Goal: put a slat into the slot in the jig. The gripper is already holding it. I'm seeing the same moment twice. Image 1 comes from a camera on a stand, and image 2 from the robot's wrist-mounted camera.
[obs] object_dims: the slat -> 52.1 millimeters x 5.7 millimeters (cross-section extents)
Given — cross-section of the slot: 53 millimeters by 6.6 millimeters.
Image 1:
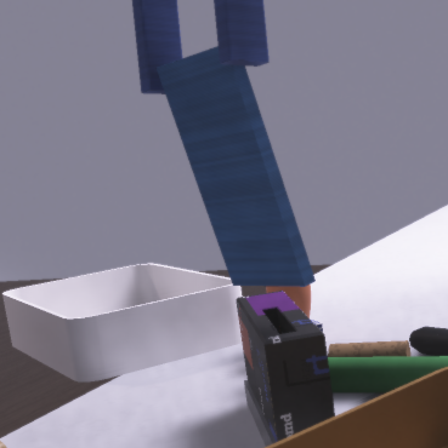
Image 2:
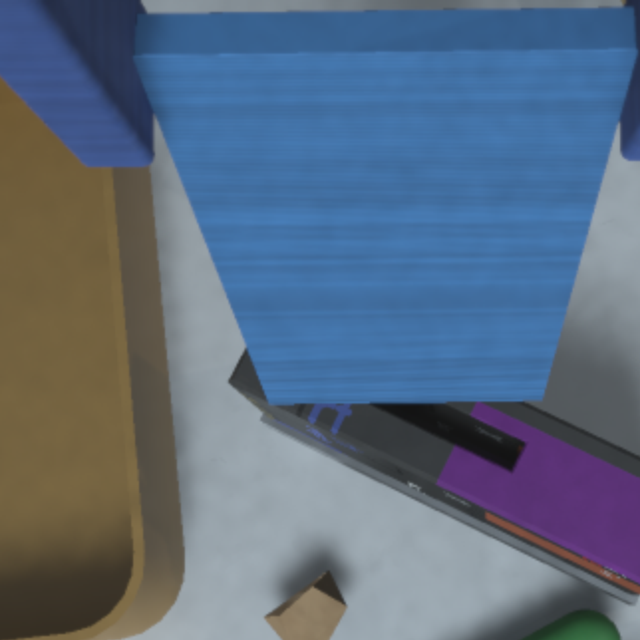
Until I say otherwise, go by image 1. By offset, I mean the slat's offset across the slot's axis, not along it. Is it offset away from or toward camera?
Away

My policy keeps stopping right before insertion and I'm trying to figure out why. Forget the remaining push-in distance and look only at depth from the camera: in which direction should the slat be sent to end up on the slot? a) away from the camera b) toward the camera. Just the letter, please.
b

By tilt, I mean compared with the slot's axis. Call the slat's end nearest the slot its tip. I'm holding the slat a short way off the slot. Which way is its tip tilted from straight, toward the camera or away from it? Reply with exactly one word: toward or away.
away

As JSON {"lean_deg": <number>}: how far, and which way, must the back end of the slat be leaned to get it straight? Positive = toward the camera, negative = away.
{"lean_deg": -3}

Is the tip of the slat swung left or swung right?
It's swung right.

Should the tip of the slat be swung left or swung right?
It should be swung left.

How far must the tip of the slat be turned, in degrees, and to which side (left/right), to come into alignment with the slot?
11 degrees, left
